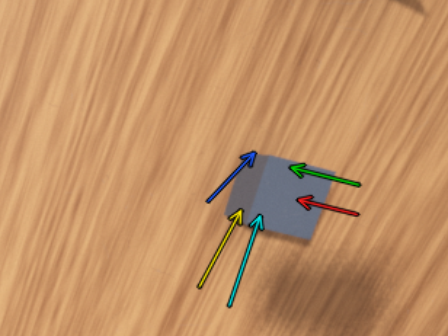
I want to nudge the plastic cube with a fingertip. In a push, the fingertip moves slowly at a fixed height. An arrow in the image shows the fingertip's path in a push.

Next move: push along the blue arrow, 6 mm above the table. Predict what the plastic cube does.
It slides, and turns clockwise by about 25° (seen from above).
